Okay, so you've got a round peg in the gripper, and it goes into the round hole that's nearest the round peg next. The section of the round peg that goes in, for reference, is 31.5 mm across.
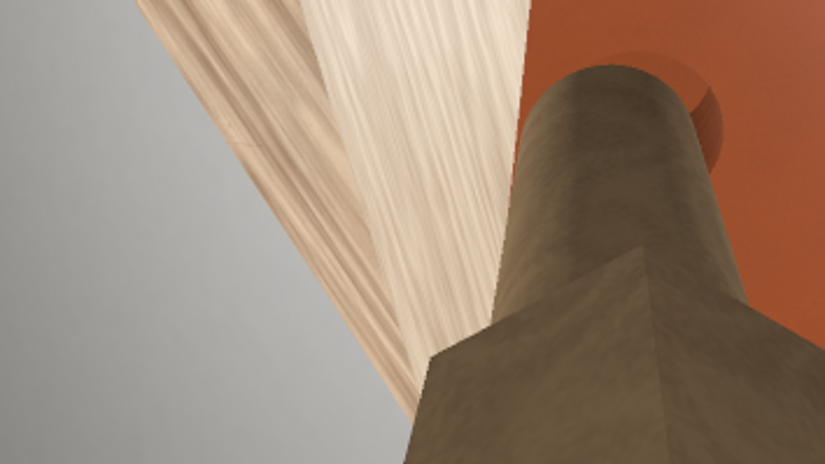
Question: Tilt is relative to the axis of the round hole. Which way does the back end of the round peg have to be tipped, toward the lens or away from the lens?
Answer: Away from the lens
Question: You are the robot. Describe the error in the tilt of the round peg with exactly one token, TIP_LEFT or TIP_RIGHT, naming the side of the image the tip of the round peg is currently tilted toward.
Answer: TIP_LEFT
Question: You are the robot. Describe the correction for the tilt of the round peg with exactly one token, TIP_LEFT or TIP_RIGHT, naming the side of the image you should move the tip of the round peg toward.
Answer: TIP_RIGHT
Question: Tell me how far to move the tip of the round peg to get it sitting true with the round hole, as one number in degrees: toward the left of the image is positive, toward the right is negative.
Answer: -5°
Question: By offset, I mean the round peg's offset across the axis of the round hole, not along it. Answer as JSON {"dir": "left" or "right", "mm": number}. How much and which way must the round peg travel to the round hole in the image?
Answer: {"dir": "right", "mm": 5.3}
